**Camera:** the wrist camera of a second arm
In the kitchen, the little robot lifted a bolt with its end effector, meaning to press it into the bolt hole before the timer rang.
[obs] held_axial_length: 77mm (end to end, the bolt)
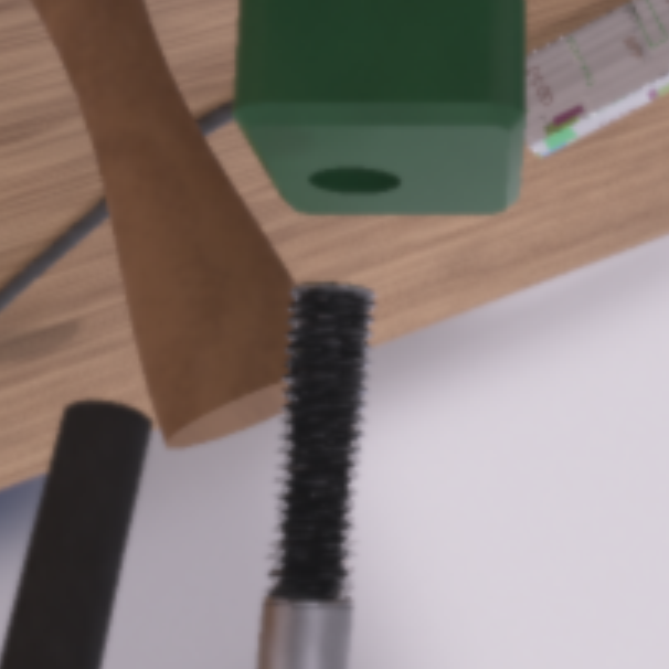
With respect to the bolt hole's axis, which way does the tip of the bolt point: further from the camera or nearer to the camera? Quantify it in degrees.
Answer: 2 deg nearer
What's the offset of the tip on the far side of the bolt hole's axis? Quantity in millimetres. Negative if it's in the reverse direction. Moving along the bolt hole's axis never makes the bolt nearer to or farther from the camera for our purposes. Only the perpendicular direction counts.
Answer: +5
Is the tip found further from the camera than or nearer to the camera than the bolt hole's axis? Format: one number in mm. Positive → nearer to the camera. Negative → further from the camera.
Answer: -5
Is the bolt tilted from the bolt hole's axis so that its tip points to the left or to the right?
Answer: right
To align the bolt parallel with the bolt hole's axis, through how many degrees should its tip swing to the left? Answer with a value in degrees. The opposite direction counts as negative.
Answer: +3
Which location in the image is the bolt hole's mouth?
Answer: (354, 181)
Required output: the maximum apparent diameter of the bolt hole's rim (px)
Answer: 93
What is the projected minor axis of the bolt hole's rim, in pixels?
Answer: 27
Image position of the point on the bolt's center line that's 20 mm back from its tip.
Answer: (321, 438)
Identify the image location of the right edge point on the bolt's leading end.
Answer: (376, 292)
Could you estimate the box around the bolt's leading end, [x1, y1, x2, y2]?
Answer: [291, 281, 376, 297]
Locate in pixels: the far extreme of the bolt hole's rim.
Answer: (354, 194)
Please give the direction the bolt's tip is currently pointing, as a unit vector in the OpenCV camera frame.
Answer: [0.05, -0.97, 0.23]
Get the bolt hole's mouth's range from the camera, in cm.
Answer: 16.6 cm
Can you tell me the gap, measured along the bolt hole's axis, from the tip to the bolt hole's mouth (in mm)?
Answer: 14
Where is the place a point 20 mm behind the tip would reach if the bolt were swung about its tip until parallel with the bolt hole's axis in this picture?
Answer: (329, 438)
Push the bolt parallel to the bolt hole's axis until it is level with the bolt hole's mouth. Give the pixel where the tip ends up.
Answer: (337, 191)
